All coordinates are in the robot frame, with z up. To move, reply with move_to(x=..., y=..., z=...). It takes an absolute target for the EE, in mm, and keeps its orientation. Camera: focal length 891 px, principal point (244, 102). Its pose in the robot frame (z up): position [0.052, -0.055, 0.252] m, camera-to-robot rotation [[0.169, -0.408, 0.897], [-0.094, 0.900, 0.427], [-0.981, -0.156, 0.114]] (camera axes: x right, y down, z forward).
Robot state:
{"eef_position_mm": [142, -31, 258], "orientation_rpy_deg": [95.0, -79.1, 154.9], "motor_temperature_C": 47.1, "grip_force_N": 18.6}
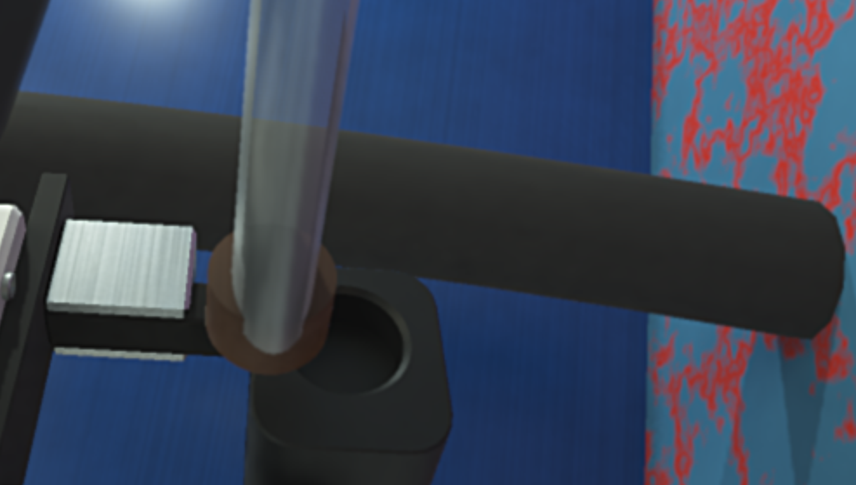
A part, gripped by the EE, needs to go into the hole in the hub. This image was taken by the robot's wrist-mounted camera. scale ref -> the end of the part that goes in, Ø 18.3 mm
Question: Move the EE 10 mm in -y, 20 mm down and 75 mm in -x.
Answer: move_to(x=67, y=-41, z=238)

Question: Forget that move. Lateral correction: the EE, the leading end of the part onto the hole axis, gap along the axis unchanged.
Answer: move_to(x=149, y=-33, z=246)

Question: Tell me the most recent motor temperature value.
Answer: 47.1 C
